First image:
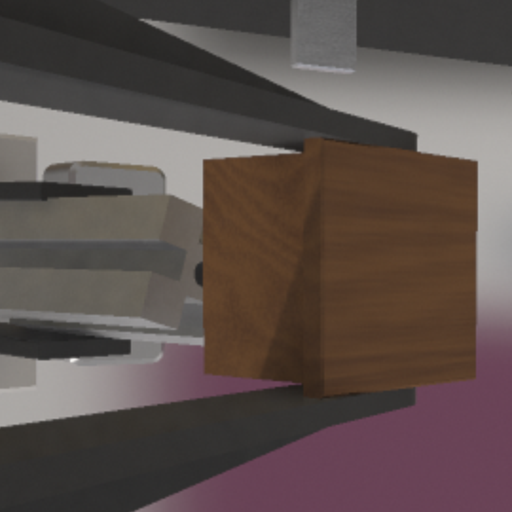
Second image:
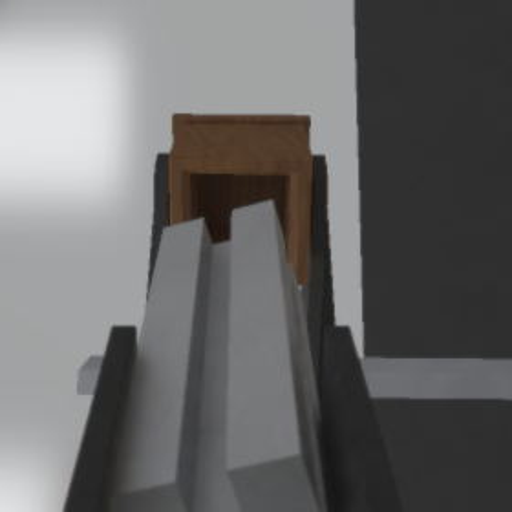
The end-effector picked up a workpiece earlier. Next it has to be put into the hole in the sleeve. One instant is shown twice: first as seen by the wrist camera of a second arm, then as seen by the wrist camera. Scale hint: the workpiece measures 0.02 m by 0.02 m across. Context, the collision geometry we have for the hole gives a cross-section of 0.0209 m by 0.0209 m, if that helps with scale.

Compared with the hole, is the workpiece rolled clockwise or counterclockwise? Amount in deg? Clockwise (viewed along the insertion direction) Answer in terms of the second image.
Counterclockwise, 17°
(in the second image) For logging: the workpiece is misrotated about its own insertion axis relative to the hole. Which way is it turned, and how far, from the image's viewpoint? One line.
counterclockwise 17 degrees
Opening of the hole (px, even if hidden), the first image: [280, 268]
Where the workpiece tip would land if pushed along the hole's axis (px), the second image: [235, 211]
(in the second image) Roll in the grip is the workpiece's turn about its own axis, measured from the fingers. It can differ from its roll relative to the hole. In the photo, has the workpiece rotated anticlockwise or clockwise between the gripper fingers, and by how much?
It has rotated 17° anticlockwise between the fingers.
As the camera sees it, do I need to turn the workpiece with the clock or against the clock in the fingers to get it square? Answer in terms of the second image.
with
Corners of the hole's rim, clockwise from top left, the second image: [189, 176], [291, 177], [288, 268], [191, 267]
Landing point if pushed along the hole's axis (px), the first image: [294, 275]
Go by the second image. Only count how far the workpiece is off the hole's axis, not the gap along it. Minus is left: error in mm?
-1.1 mm
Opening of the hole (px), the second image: [240, 223]
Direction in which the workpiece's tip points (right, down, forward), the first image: [0.83, 0.05, -0.55]
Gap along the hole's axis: 20.4 mm
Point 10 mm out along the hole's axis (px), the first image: [235, 267]
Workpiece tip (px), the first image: [204, 274]
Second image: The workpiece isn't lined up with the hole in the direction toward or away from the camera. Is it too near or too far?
Too near
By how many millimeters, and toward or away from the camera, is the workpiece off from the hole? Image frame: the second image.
2.7 mm toward the camera.
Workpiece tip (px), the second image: [233, 262]
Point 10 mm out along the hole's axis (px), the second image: [239, 247]
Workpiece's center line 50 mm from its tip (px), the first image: [24, 268]
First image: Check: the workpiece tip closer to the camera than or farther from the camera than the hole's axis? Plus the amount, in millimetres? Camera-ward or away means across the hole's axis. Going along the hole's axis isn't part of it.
Farther, 2.7 mm
